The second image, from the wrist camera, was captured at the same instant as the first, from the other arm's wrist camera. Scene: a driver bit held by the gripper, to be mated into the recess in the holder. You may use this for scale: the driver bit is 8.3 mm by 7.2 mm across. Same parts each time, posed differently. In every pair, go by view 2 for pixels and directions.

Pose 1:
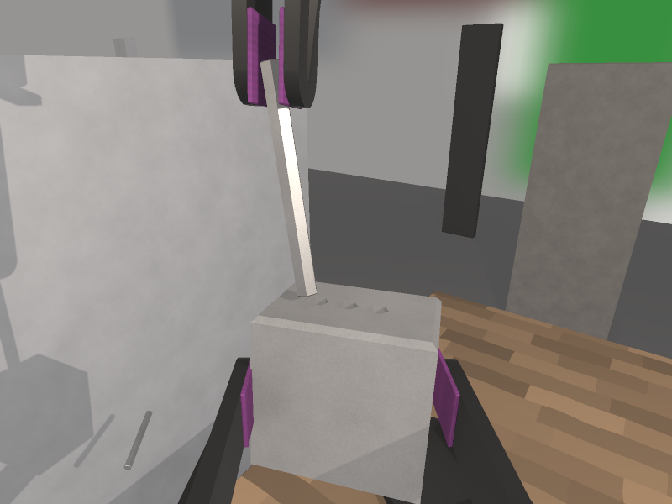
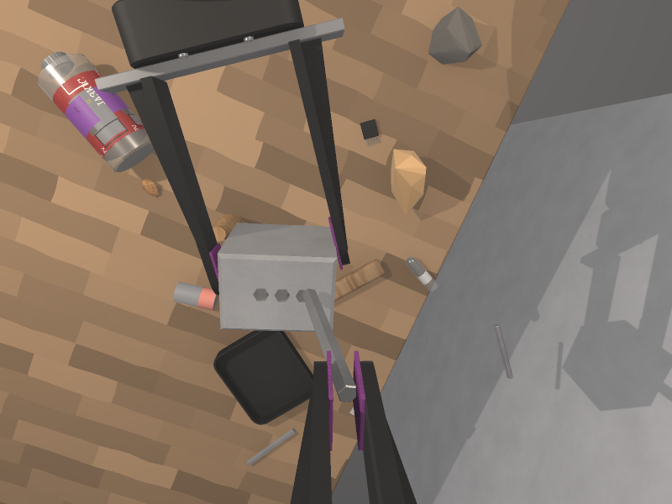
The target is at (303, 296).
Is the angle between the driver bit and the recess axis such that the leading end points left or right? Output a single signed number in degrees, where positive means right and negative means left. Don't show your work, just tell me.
-11
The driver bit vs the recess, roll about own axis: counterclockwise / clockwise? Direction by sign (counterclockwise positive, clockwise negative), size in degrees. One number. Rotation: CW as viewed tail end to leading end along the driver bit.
-13
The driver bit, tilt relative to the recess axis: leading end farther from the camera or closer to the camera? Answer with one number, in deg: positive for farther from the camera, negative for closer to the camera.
0
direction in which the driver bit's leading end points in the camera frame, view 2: [-0.23, -0.35, 0.91]
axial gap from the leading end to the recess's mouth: 3 mm

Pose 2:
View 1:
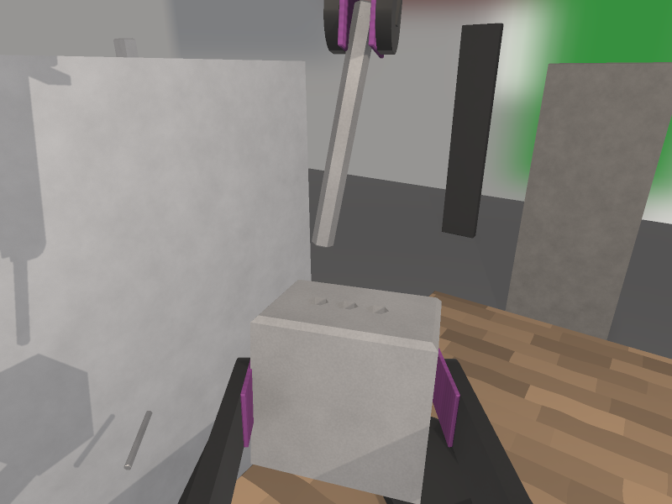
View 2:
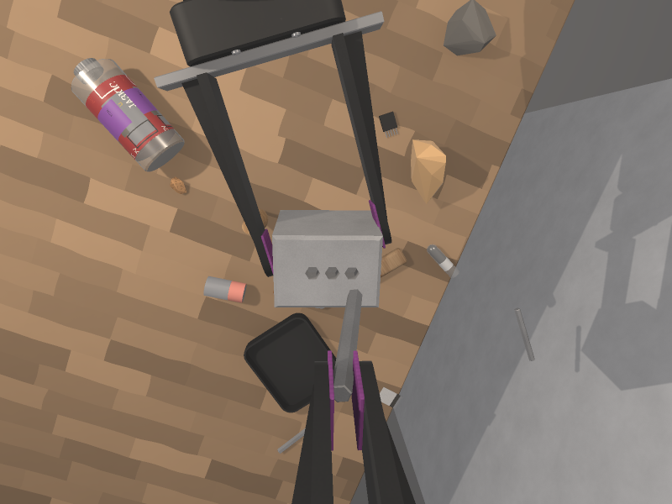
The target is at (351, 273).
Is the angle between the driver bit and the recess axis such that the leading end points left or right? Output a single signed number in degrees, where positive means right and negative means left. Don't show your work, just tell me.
+8
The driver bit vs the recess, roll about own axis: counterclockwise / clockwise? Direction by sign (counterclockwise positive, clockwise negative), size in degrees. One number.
+11
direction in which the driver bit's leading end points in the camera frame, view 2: [0.10, -0.34, 0.93]
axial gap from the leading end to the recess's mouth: 21 mm

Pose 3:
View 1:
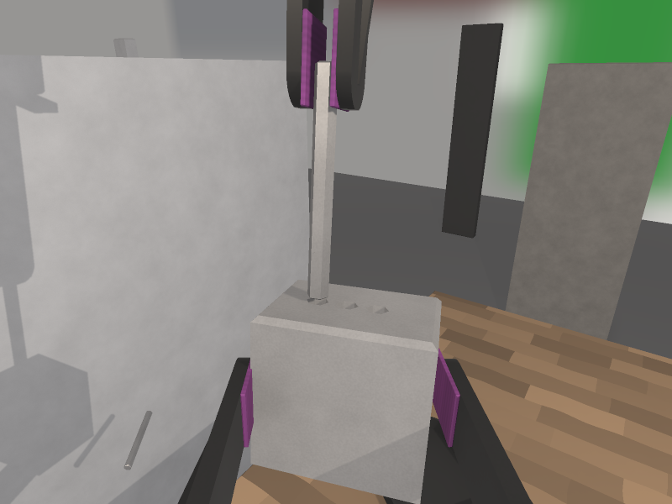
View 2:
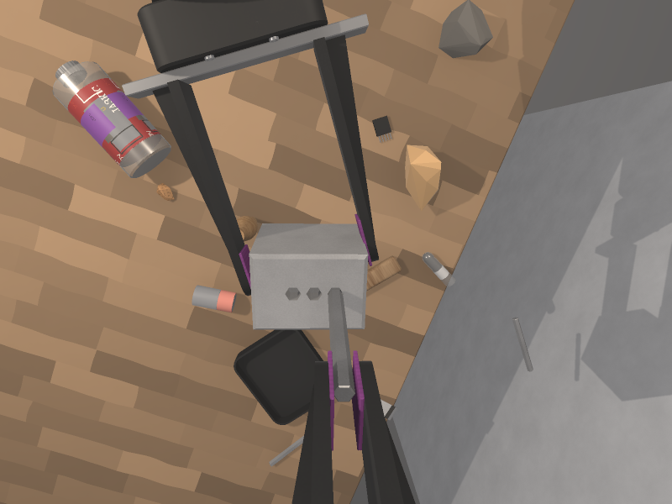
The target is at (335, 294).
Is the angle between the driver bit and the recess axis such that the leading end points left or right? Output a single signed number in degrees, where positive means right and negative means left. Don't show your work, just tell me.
0
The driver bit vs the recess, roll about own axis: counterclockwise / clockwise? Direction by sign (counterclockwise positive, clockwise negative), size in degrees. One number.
0
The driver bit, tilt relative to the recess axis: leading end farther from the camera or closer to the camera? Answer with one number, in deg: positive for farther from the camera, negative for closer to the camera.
0
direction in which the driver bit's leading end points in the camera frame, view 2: [-0.04, -0.34, 0.94]
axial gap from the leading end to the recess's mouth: 2 mm
